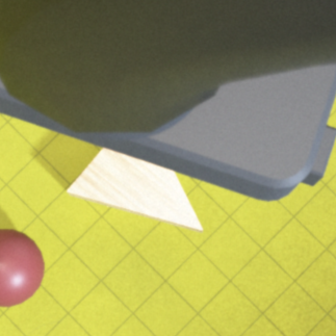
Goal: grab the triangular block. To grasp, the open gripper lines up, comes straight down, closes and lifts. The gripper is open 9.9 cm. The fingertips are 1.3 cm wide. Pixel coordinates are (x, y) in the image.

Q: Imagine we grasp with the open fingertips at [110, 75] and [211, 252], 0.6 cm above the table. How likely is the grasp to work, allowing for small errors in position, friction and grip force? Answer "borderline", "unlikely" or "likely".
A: likely
